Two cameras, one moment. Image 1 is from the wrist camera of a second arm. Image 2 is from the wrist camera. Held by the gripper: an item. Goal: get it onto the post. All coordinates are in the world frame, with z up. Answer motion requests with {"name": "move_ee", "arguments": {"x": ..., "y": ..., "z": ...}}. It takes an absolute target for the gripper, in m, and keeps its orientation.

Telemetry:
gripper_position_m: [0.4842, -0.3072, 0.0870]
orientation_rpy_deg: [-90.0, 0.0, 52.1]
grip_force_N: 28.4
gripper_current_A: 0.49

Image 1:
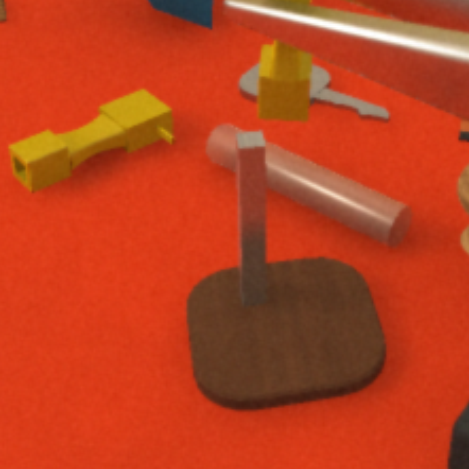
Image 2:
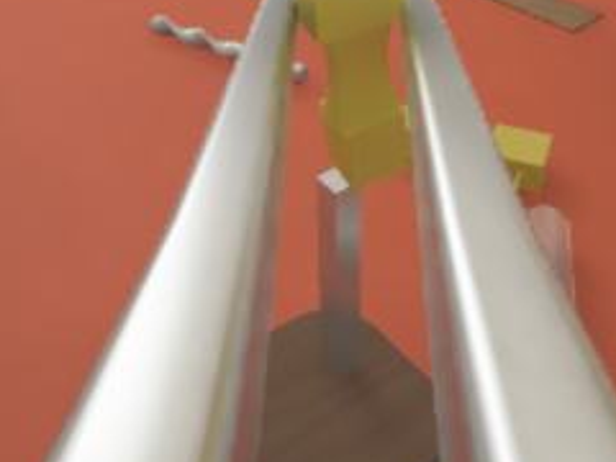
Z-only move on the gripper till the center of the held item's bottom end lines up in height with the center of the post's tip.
{"name": "move_ee", "arguments": {"x": 0.4842, "y": -0.3072, "z": 0.0792}}
